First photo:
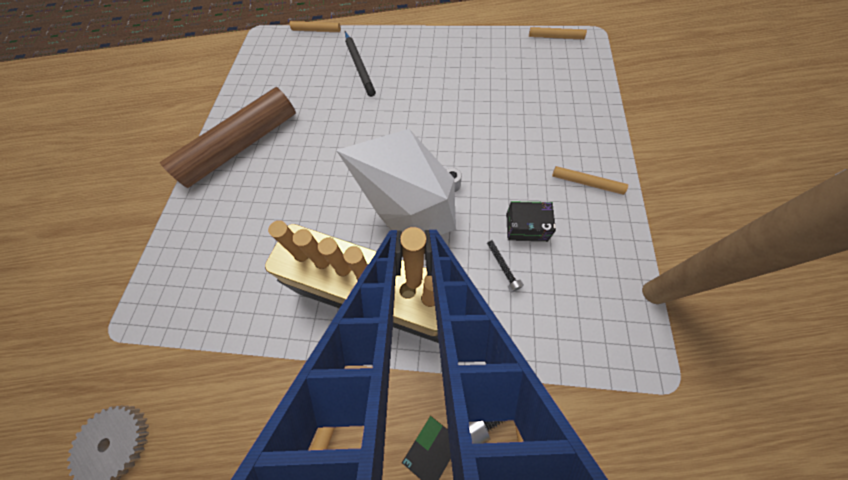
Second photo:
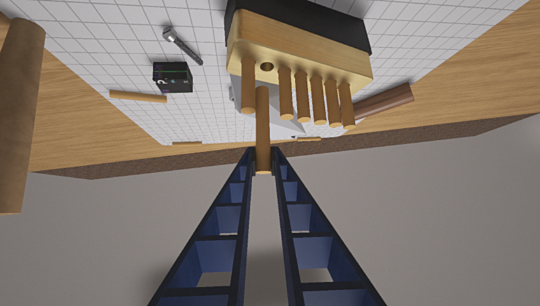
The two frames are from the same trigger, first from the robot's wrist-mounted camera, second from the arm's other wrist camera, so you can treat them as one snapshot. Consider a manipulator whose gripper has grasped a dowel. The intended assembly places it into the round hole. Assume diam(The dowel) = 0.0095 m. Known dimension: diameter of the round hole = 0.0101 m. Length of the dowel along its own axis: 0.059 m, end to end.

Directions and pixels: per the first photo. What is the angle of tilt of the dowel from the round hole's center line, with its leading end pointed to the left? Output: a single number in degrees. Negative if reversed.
0
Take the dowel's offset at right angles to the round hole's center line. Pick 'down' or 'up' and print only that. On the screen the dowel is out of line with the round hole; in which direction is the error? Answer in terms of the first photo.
up
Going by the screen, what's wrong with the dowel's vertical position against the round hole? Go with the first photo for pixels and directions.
It's high
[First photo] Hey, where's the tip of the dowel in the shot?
[414, 280]
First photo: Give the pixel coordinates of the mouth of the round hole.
[407, 290]
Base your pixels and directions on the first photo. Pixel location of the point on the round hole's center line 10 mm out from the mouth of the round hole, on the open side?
[407, 286]
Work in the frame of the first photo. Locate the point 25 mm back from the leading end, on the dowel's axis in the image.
[413, 266]
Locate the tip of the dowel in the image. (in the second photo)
[262, 89]
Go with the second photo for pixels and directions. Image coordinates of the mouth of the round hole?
[266, 67]
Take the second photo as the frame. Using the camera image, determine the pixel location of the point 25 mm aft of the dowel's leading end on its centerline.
[262, 122]
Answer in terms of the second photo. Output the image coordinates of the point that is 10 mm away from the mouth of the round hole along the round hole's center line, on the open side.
[267, 78]
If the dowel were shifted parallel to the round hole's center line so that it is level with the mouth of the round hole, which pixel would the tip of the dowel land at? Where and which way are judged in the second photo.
[261, 68]
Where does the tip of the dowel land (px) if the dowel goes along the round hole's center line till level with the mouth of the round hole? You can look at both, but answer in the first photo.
[414, 288]
